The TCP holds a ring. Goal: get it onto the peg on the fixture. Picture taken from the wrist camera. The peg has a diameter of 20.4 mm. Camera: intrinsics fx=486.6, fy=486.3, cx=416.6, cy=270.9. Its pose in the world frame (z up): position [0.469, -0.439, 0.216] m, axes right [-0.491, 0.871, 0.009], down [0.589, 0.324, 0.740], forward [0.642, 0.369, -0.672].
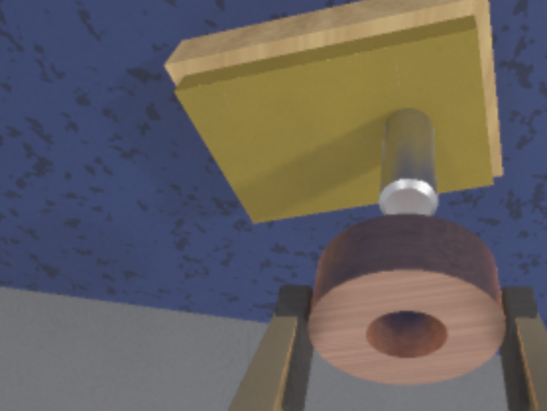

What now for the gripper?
It's lined up and straight, so slide it straight on.
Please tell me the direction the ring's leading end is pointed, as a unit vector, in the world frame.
[0.00, 0.00, -1.00]
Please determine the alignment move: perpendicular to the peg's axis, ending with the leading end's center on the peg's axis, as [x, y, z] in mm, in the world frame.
[0.1, 0.3, 0.0]
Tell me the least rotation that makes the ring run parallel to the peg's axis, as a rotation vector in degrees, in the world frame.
[0, 0, 0]
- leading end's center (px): (407, 279)
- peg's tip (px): (408, 206)
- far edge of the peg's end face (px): (408, 224)
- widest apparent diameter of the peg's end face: 47 px
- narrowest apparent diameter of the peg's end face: 36 px
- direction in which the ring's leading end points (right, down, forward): [-0.01, -0.74, 0.67]
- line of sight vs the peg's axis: 40°
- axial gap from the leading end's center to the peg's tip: 33.8 mm
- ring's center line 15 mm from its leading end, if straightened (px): (407, 320)
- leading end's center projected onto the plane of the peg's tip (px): (407, 206)
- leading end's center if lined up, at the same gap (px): (408, 280)
